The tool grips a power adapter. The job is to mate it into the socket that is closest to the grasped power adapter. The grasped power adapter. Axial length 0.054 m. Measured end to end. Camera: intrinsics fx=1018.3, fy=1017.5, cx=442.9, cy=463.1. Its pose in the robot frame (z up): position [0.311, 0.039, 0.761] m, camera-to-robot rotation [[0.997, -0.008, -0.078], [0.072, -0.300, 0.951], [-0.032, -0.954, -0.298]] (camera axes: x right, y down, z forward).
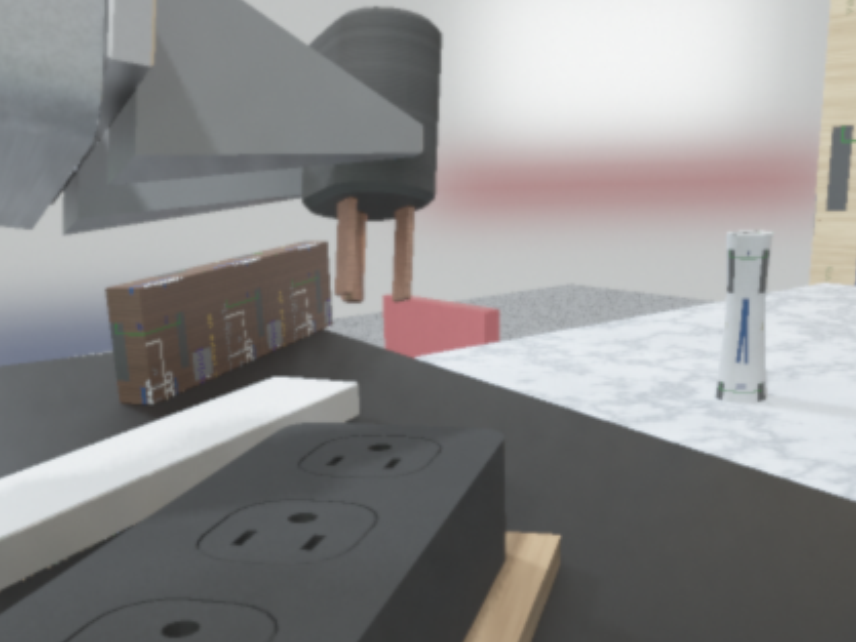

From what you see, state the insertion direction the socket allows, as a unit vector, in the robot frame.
[0.00, 0.00, -1.00]

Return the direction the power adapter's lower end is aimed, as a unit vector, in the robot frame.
[-0.05, -0.26, -0.96]

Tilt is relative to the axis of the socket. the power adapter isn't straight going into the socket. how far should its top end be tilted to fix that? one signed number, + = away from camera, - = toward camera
-14°

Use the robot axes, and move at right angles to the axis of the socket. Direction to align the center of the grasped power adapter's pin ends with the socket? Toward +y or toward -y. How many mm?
0 mm

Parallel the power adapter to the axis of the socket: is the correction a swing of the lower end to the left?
No

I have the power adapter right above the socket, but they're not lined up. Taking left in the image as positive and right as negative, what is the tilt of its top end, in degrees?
-5°

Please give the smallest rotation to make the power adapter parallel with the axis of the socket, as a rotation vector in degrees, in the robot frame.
[15, -3, 0]

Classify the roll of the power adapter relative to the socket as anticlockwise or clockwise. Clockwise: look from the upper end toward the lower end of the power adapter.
Anticlockwise

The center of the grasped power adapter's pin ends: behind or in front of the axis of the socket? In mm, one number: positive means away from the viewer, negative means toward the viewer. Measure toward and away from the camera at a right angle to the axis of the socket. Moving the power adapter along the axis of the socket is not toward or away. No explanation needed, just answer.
0

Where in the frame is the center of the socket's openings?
(371, 455)

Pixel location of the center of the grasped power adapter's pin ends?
(363, 300)

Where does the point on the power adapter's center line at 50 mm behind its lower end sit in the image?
(372, 54)

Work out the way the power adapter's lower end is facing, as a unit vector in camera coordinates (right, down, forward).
[-0.04, 1.00, 0.05]

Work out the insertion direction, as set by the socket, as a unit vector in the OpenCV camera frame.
[0.03, 0.95, 0.30]

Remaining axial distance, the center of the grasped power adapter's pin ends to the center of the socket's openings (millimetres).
33 mm

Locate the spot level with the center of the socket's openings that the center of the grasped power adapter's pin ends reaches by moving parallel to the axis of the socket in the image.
(371, 454)
